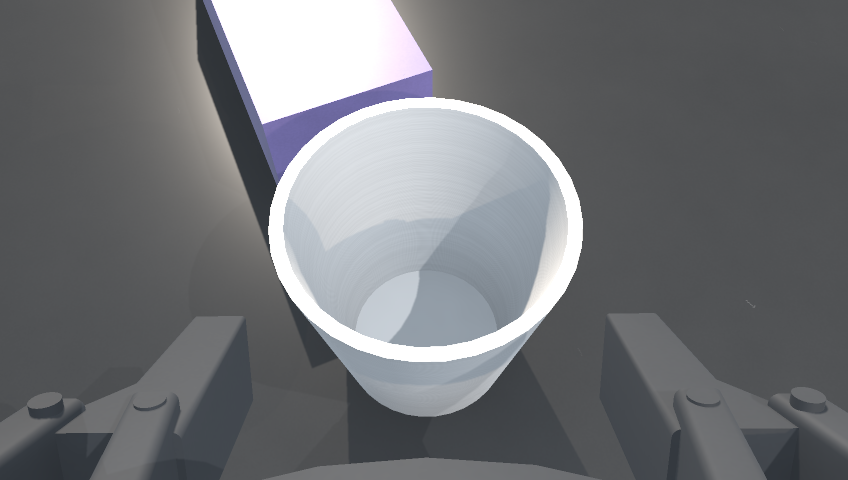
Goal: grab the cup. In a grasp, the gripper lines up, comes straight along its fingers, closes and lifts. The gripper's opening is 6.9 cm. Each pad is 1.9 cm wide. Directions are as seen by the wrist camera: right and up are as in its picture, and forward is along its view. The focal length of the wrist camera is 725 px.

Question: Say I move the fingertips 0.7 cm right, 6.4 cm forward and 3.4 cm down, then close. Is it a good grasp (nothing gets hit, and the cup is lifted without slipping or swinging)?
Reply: No
